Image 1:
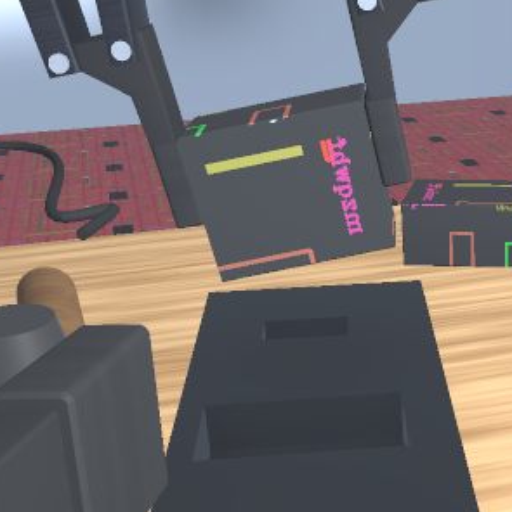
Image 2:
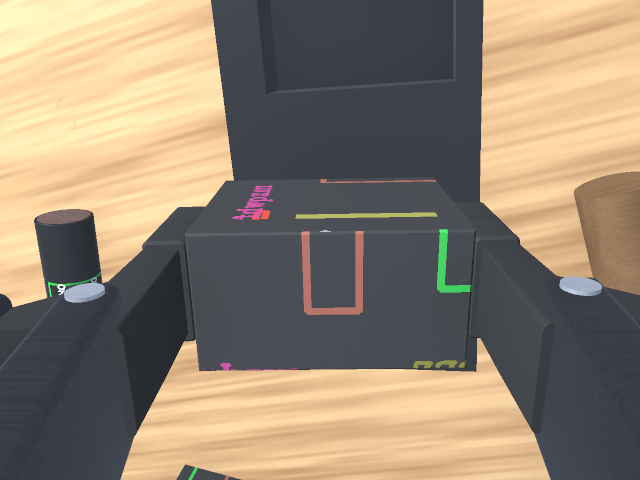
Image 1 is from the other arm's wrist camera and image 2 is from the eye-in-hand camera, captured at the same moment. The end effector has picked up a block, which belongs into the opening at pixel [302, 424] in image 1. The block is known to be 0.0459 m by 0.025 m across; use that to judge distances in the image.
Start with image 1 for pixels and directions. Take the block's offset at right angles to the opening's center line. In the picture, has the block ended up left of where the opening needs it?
No

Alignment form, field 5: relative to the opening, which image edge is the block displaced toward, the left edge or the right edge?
Right edge

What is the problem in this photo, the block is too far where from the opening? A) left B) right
B

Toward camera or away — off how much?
43.8 mm away from the camera.

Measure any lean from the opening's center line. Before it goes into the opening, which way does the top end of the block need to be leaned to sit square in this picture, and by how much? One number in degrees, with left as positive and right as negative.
-9.8°

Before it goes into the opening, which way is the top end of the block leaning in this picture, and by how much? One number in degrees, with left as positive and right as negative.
9.8°
